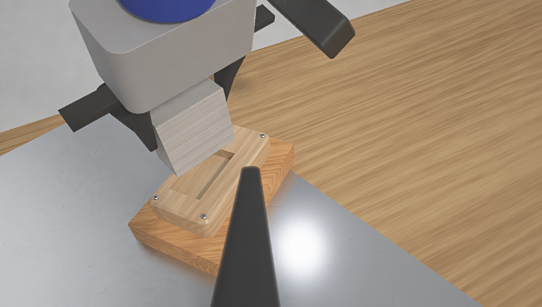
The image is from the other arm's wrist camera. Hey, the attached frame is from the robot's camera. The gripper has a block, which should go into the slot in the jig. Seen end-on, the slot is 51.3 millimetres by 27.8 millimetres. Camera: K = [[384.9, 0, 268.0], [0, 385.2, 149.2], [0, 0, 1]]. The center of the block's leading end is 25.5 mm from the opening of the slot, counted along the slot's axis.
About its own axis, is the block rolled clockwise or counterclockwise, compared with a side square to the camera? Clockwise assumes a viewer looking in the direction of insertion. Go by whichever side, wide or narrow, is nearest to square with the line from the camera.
counterclockwise
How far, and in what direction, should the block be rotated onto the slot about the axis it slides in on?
22.6 degrees counterclockwise
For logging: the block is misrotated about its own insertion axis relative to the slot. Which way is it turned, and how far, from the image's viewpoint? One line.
clockwise 22.6 degrees
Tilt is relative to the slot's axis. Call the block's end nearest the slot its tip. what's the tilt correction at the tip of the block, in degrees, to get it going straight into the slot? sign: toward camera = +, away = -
+2.1°
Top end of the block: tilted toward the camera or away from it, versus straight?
Toward
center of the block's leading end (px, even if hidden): (197,148)
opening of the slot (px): (203,170)
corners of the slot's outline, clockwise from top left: (206,144), (235,153), (199,200), (169,188)
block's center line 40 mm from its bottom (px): (182,107)
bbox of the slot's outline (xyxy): [169, 144, 235, 200]
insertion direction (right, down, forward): [0.08, 0.71, 0.70]
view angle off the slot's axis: 44.7°
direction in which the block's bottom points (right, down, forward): [0.11, 0.68, 0.73]
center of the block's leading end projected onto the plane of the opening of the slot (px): (204,172)
